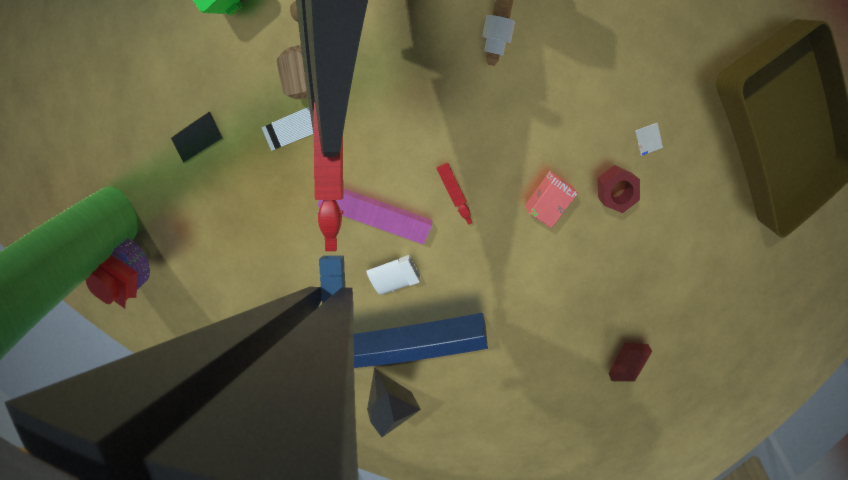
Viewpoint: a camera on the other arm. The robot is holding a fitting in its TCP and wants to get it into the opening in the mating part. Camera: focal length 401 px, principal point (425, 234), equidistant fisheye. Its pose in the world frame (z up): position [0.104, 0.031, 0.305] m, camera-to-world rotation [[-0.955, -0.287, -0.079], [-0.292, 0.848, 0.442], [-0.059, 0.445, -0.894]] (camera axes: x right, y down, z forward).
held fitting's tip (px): (331, 250)
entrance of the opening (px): (331, 257)
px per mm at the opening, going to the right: 2.6
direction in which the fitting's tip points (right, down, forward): [0.00, 0.98, 0.18]
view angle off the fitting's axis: 77.6°
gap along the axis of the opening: 2.6 mm
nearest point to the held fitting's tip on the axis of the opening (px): (331, 250)
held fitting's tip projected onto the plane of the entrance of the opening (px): (331, 257)
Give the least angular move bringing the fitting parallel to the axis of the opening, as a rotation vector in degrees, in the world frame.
[0, 0, 0]
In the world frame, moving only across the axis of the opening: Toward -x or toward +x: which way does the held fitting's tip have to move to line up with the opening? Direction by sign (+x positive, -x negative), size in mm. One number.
0.0
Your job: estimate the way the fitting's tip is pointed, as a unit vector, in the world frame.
[-0.30, 0.91, 0.28]
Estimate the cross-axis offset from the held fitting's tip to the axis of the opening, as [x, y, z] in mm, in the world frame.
[0.0, 0.0, 0.0]
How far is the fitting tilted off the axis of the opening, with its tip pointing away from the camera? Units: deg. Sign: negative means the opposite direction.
+0.1
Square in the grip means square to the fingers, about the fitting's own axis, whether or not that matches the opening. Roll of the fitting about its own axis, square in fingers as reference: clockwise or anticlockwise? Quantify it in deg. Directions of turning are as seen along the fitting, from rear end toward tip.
Hard to tell from this view: somewhere between 50.0° clockwise and 7.0° clockwise. I'd look again from closer, or from another side.
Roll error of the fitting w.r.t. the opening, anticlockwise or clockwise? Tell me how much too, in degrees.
Unclear from this view: probably between 32.0° clockwise and 11.0° anticlockwise. I'd look again from closer, or from another side.
